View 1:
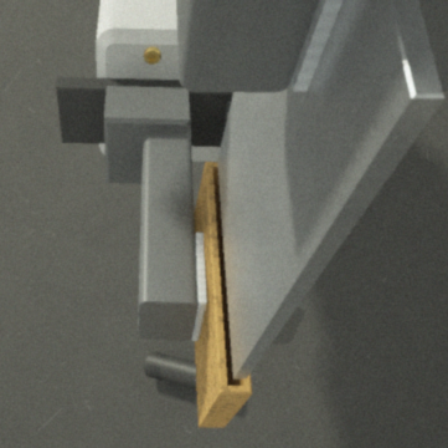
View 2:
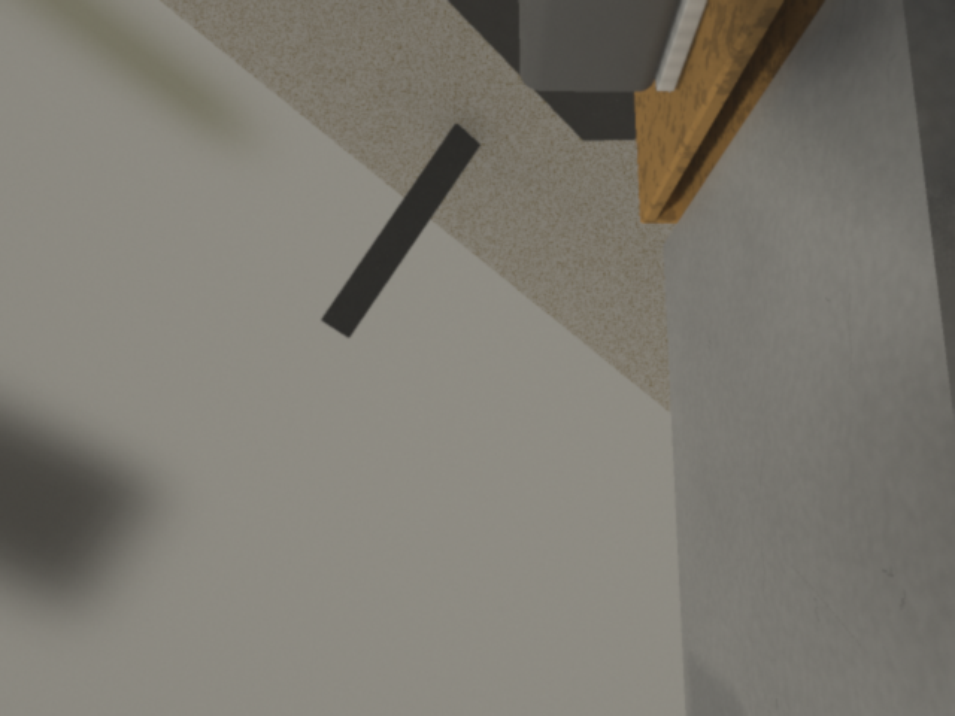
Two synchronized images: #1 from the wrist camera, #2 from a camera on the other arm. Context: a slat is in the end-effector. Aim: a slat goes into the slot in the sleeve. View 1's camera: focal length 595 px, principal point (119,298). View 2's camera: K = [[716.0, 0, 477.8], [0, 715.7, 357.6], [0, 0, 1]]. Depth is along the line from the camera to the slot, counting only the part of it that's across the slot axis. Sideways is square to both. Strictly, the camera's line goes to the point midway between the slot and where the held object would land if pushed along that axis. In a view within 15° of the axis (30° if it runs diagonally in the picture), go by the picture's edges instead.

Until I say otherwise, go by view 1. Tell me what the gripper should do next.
It's lined up and straight, so slide it straight in.
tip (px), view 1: (230,261)
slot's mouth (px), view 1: (227,267)
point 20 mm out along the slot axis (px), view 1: (244,220)
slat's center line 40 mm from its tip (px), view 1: (274,141)
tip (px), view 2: (744,140)
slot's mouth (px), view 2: (739,108)
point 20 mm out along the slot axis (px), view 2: (755,328)
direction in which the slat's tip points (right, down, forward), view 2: [0.00, -0.98, 0.19]
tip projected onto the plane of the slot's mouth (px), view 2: (742,108)
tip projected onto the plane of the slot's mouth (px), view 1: (228,267)
